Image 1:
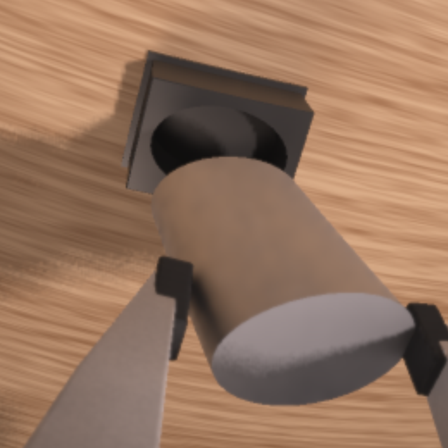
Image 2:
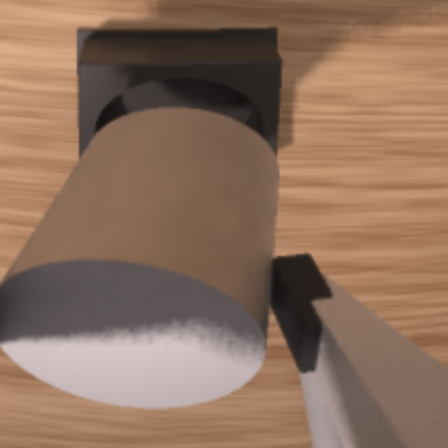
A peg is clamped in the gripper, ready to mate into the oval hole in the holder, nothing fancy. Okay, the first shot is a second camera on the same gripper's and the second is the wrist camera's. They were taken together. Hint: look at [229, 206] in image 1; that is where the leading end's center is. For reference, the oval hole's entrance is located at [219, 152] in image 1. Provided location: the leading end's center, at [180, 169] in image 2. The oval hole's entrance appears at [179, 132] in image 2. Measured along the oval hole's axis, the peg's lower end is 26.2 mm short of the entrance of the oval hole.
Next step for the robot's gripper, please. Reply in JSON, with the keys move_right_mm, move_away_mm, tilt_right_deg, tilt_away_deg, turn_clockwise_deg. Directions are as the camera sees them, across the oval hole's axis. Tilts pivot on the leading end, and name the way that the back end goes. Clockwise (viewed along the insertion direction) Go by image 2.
{"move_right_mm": 0.4, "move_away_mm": 3.5, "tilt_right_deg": 10, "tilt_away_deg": 1, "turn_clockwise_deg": 0}
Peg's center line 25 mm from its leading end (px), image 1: [263, 262]
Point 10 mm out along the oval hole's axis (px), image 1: [223, 167]
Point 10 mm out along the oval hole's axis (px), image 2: [181, 150]
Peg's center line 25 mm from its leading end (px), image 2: [159, 232]
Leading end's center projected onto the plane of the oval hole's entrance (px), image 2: [176, 119]
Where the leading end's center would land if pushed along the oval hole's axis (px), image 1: [219, 163]

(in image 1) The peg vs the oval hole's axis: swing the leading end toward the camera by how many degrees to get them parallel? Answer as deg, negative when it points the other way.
-4.5

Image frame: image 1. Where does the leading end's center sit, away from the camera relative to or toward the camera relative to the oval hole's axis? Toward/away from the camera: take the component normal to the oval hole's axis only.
Away

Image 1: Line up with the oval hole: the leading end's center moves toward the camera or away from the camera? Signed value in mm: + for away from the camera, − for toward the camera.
-3.4
